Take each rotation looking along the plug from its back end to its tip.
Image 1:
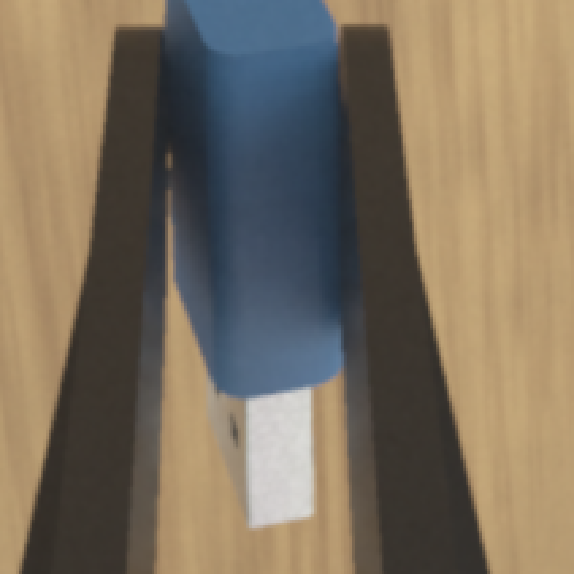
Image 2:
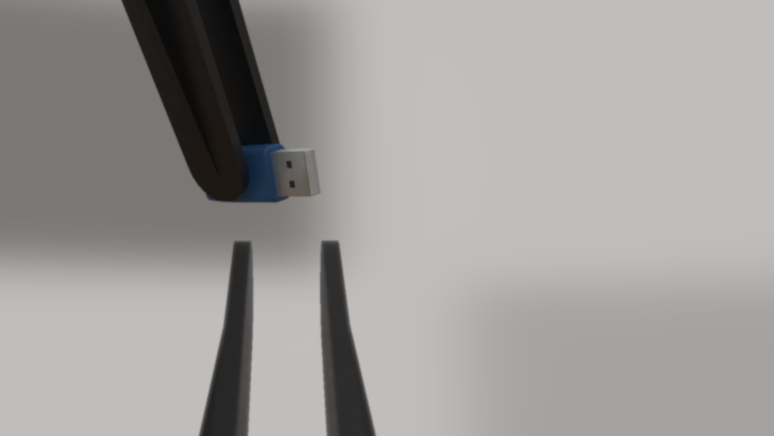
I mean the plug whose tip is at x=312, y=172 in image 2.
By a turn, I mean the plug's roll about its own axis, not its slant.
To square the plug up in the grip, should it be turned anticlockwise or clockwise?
Clockwise
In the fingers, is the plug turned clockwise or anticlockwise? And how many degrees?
14° anticlockwise
